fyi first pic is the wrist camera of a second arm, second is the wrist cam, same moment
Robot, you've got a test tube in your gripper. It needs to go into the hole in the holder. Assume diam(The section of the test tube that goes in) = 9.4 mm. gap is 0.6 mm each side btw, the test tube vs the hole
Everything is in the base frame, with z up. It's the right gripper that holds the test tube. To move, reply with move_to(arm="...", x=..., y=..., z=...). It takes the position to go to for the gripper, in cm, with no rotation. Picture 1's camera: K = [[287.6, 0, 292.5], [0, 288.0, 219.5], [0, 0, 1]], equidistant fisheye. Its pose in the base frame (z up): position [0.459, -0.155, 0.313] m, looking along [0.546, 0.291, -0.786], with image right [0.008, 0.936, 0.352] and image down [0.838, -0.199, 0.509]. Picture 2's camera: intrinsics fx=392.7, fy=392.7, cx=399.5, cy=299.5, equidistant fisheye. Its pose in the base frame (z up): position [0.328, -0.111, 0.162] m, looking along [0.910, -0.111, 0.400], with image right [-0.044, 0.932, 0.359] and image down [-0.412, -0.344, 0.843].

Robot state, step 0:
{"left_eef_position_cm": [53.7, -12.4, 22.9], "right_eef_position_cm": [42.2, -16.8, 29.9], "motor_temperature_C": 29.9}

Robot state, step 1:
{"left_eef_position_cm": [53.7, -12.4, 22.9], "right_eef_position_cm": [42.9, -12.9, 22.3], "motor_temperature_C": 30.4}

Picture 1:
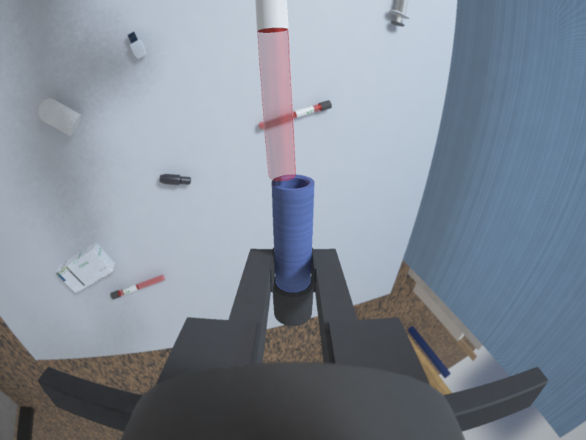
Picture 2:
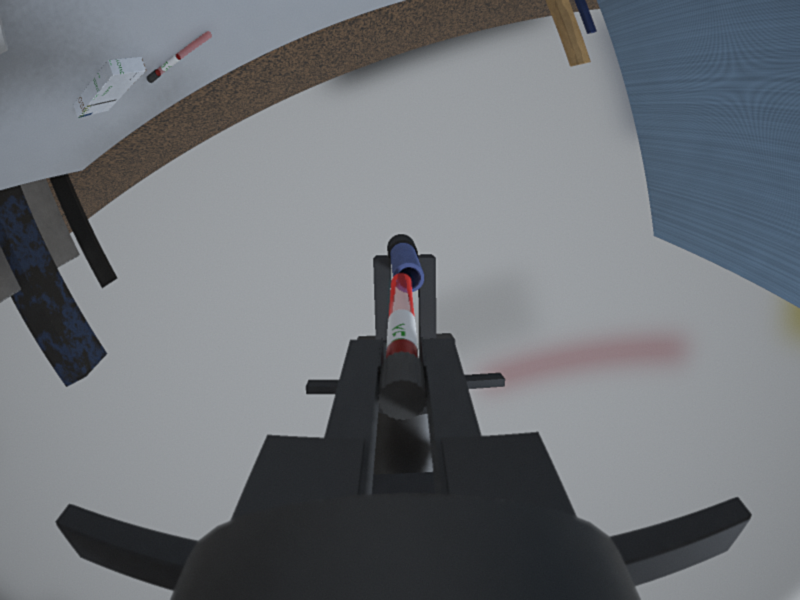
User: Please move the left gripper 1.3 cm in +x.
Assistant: move_to(arm="left", x=55.0, y=-12.4, z=22.9)
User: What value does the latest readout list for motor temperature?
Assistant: 30.4 C
